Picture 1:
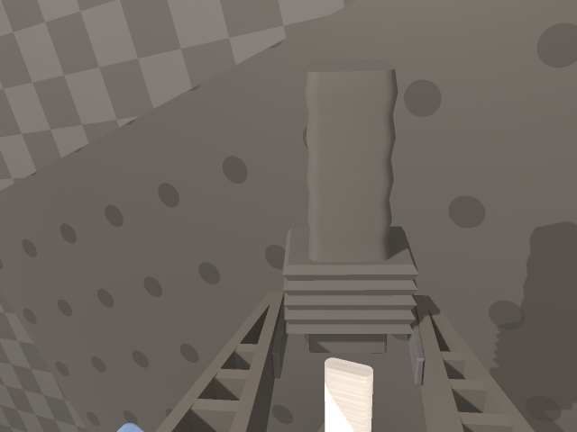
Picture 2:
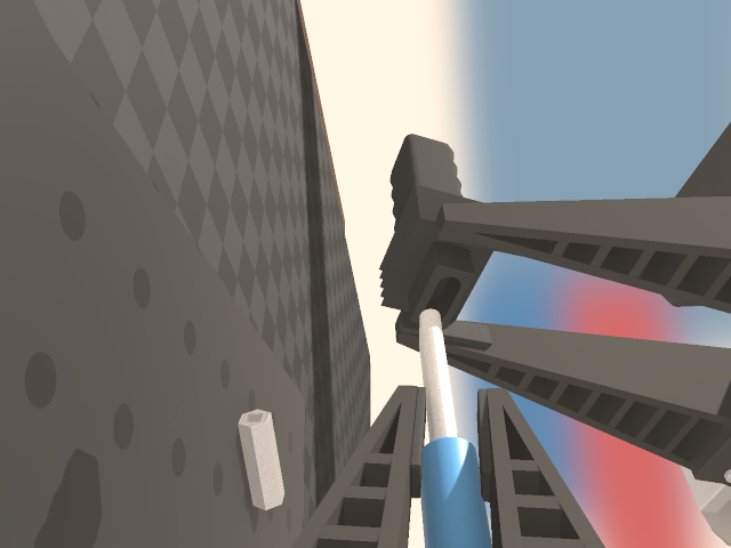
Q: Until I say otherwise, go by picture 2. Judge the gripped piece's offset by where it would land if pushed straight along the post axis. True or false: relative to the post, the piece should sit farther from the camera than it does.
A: False

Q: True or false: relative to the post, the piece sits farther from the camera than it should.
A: True

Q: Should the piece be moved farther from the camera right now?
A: No

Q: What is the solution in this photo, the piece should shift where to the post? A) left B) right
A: A
